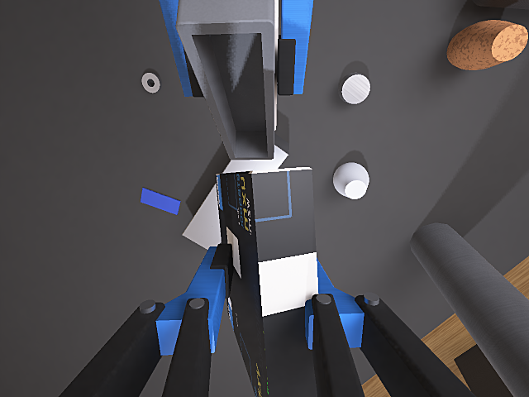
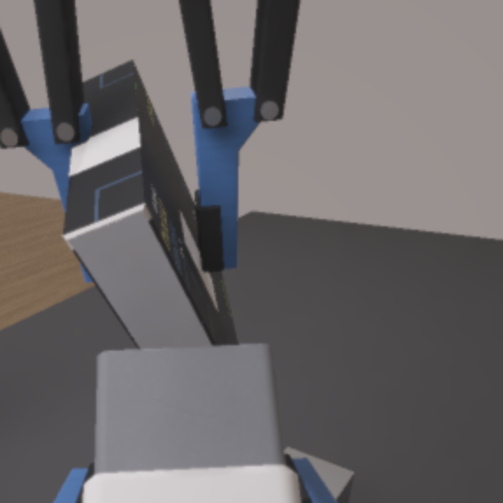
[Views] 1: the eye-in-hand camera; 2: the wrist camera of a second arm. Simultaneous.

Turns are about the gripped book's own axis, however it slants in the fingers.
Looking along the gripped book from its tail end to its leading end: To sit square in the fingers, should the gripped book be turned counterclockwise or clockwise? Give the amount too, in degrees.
16° counterclockwise

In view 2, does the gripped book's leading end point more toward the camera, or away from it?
toward
